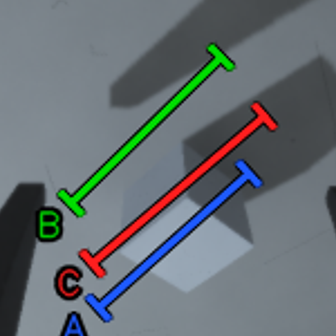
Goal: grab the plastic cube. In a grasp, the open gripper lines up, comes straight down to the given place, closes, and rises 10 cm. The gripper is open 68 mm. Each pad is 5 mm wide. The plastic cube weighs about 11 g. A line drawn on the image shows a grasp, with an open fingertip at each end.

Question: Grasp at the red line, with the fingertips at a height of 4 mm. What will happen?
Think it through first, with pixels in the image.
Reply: Open fingertips: (92, 263) and (264, 116)
Way in: clear.
The fingers overlap it by 19 mm from their tips.
Width at the pads: 22 mm
Once gripped, the pads press on it head-on.
Weight: about 11 g
Center of mass: (184, 218), 3 mm horizontally from the middle of where it's gripped
The pads can hold that.
Answer: It's held firmly, and lifts cleanly.
